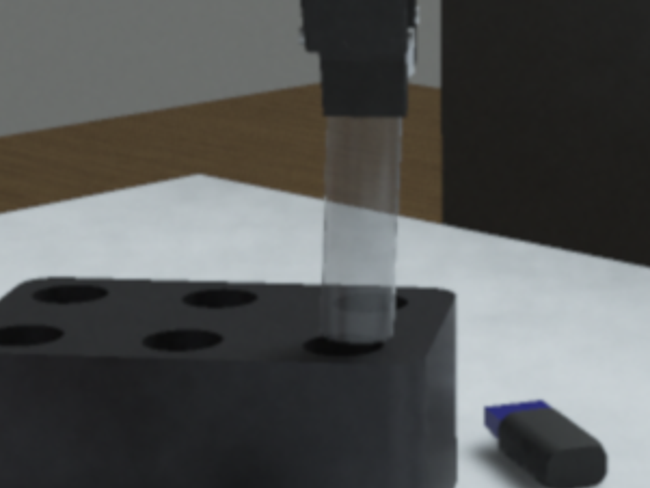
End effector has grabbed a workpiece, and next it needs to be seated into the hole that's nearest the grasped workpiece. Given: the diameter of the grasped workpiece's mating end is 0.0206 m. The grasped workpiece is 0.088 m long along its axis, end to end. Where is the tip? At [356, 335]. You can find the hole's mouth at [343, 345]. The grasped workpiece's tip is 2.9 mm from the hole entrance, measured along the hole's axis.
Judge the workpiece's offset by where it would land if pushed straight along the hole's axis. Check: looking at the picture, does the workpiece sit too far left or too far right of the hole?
Too far right

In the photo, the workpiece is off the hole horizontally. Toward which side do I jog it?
The left side

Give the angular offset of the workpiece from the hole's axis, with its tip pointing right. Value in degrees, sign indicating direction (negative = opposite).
-3

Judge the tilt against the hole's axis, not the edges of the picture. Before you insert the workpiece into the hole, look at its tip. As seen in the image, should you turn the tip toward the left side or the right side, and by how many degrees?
The right side, 3 degrees

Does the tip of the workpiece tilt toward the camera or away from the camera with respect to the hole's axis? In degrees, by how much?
0°

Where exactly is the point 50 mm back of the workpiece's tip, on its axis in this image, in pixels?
[362, 162]

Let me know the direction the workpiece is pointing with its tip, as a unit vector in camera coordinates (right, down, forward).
[-0.06, 0.97, 0.25]

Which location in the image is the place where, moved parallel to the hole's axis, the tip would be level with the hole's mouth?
[356, 345]

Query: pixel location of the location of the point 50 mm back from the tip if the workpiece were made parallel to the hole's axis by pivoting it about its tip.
[353, 162]
